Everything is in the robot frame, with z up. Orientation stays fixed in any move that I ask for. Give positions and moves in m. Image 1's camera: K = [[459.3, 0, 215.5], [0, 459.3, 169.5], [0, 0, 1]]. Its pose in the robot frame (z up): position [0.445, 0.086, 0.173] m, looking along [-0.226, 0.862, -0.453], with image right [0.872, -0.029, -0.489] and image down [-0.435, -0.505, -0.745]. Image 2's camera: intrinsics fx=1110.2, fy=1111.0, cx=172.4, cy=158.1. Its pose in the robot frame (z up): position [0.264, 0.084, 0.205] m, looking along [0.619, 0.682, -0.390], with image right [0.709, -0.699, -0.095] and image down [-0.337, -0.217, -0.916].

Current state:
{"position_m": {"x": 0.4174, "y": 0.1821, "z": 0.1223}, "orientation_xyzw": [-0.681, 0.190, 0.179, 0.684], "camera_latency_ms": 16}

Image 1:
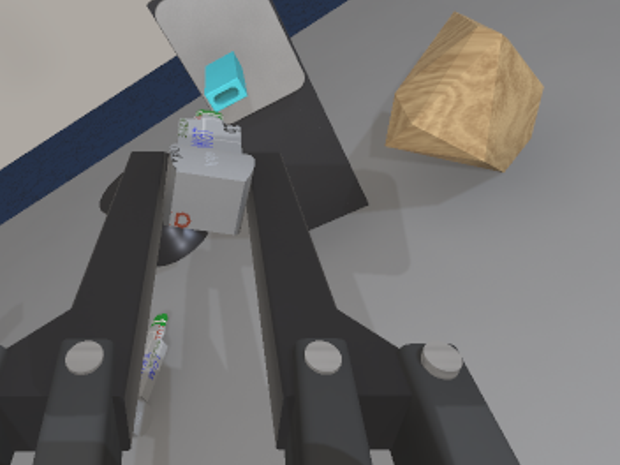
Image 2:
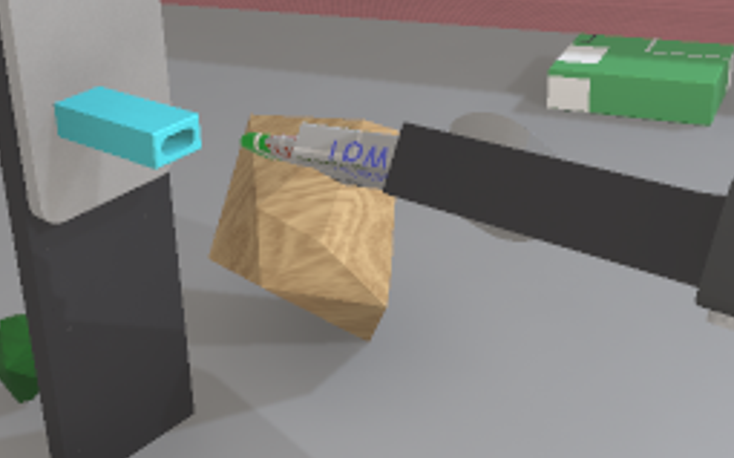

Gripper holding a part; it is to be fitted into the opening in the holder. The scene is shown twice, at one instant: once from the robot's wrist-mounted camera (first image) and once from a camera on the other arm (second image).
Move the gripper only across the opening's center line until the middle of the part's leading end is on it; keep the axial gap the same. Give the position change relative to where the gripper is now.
{"x": 0.0038, "y": -0.0001, "z": -0.0068}
